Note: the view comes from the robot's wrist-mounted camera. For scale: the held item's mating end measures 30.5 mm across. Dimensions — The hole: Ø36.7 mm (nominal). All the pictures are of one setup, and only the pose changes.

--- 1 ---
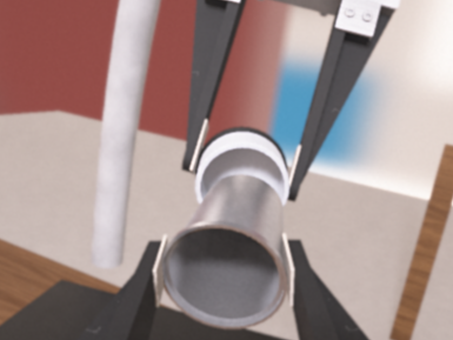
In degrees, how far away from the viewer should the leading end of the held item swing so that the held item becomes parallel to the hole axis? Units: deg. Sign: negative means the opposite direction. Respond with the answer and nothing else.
+6

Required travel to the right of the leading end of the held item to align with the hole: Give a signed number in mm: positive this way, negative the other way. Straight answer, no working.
0

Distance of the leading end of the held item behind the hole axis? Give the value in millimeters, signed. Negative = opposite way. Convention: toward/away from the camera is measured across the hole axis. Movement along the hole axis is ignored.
0
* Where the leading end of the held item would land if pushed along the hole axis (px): x=242, y=187
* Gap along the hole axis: 24 mm

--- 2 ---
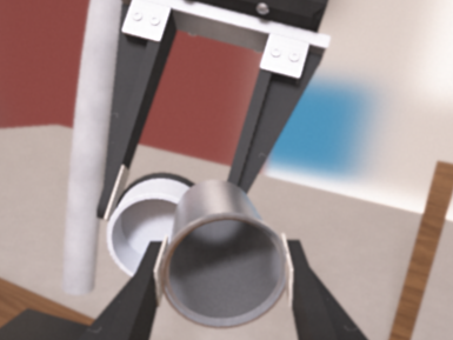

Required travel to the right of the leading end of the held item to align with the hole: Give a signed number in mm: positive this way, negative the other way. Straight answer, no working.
-20

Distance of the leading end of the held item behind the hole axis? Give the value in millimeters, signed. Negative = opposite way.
-17
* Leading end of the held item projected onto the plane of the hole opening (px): x=214, y=214
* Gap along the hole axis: 2 mm

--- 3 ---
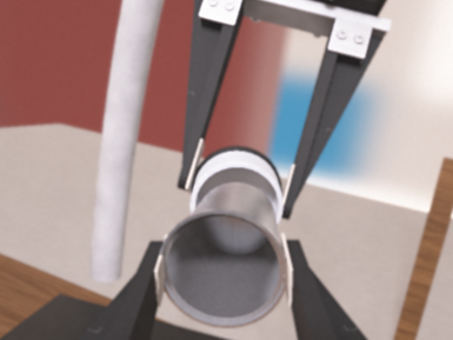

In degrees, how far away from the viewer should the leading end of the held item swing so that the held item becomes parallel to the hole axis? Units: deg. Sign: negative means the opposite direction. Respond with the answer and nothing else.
-2

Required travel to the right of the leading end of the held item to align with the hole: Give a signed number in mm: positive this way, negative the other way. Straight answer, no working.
0

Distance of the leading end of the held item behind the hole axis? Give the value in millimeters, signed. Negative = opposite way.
-4
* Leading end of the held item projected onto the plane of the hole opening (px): x=236, y=198
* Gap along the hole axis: 24 mm

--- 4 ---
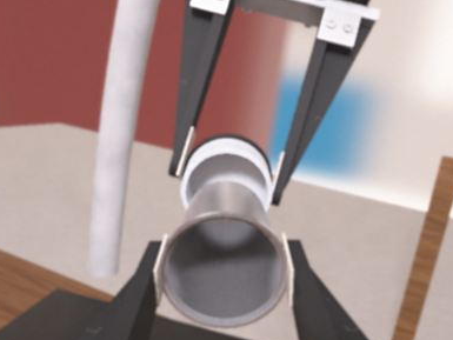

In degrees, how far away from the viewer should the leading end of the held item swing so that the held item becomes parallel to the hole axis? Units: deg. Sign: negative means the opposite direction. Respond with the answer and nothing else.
0

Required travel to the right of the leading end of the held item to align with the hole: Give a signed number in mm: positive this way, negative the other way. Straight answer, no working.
0

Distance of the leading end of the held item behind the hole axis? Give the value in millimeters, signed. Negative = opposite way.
0
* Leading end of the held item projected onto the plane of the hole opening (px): x=226, y=193
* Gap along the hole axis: 28 mm

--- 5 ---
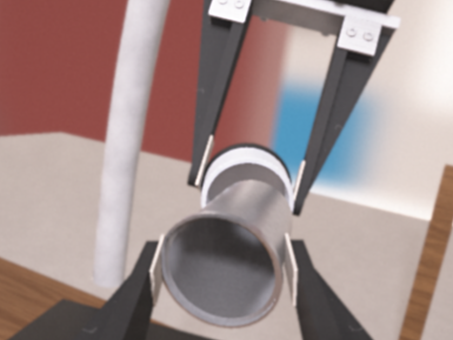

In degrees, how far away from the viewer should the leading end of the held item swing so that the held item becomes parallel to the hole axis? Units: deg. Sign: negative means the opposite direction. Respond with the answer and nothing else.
0

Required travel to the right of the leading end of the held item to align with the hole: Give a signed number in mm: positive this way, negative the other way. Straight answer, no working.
-2

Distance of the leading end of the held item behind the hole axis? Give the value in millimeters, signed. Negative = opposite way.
-3
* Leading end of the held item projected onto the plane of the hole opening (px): x=251, y=196
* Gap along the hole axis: 25 mm

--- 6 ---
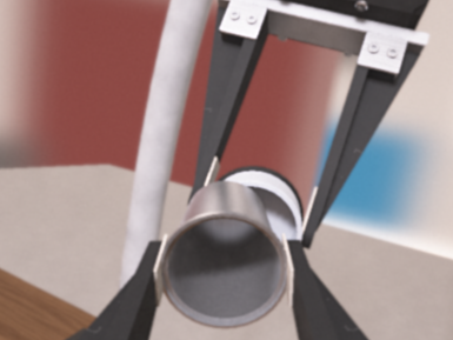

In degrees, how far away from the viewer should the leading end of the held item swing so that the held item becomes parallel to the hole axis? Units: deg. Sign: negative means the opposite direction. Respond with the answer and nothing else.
+4

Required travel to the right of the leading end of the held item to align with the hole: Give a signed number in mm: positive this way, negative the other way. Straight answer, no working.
+10

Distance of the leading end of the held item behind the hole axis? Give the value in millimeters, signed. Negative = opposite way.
-3
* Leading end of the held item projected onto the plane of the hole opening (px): x=226, y=216
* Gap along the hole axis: 2 mm
